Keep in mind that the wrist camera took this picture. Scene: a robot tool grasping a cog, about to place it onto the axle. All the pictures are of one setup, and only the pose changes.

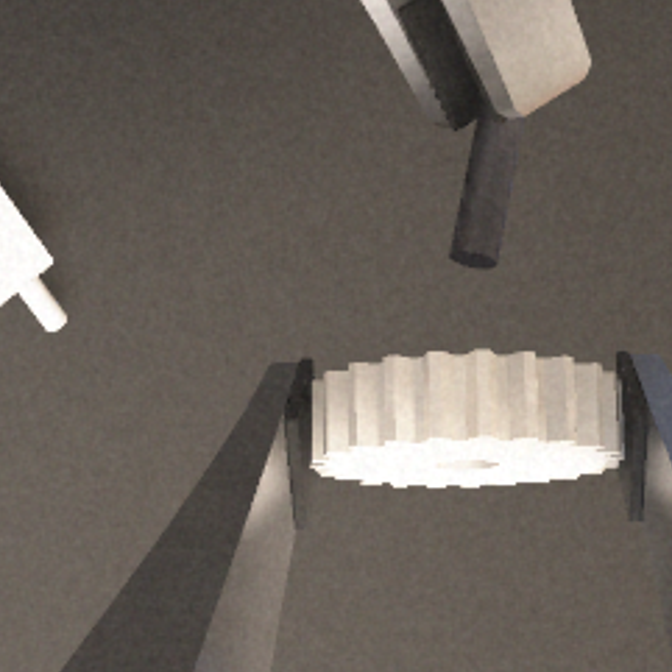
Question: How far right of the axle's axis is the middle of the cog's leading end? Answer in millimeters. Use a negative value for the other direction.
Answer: 2

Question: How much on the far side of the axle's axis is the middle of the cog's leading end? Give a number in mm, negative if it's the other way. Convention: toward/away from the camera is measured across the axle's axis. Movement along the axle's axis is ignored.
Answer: 4

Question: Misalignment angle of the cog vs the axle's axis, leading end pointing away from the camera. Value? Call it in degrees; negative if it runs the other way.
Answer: 1
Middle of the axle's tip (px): [473, 260]

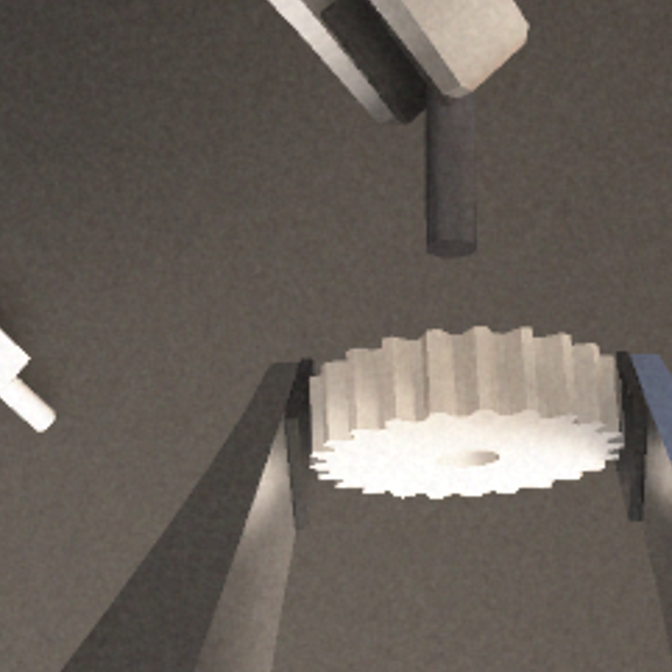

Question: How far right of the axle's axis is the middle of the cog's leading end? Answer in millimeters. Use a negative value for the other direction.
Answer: 1

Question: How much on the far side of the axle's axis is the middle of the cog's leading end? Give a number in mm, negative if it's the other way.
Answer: 12

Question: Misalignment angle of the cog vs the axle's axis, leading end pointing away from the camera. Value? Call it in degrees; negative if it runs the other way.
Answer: 4
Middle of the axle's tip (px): [451, 248]

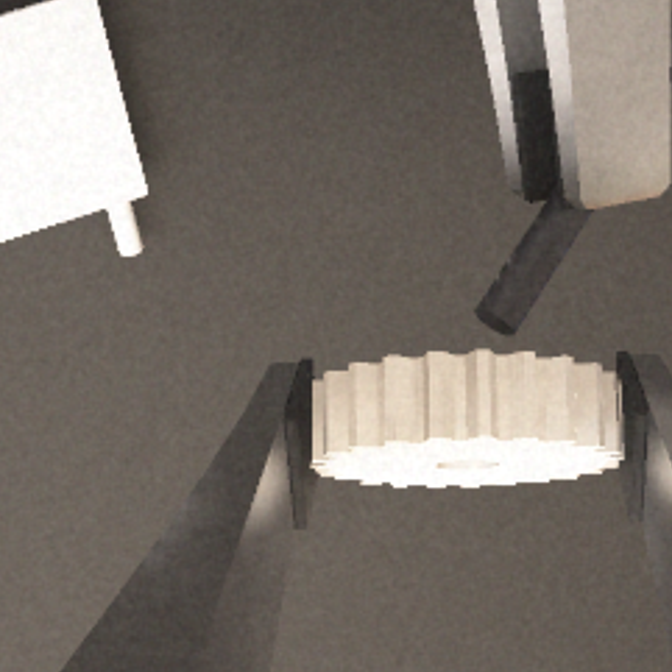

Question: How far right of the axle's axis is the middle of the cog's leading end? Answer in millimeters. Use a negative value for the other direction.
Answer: 1

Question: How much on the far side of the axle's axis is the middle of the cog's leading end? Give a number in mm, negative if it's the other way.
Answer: -5
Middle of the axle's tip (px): [494, 322]

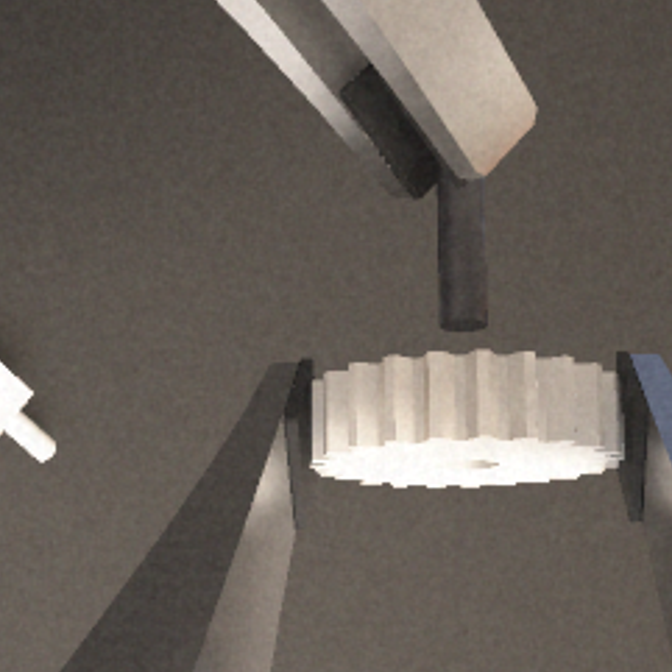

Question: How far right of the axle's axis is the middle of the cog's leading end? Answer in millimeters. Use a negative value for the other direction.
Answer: 0

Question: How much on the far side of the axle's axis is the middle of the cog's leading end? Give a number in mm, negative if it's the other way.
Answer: 0

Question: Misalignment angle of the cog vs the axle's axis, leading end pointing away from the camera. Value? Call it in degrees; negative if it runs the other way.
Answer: 0
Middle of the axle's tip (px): [463, 325]

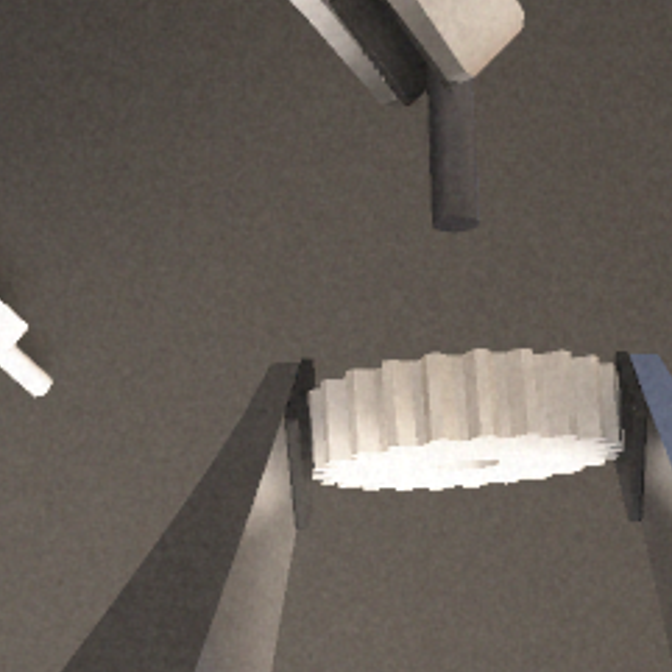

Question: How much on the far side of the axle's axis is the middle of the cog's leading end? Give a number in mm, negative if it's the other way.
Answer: 2

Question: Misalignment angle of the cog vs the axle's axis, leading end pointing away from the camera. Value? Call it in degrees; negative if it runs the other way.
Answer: 0
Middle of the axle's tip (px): [455, 224]

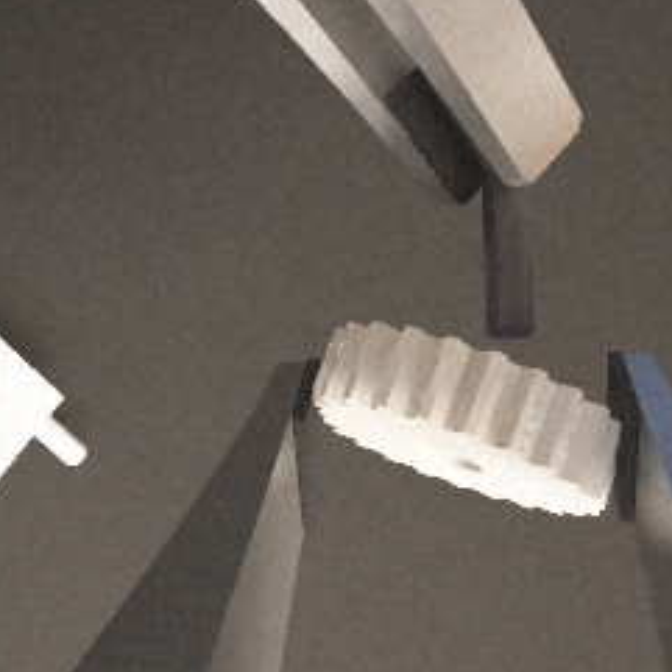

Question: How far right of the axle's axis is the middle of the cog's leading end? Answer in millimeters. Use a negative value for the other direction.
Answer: -4

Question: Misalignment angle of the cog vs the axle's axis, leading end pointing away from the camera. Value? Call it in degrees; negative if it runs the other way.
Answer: 2
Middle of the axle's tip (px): [510, 332]
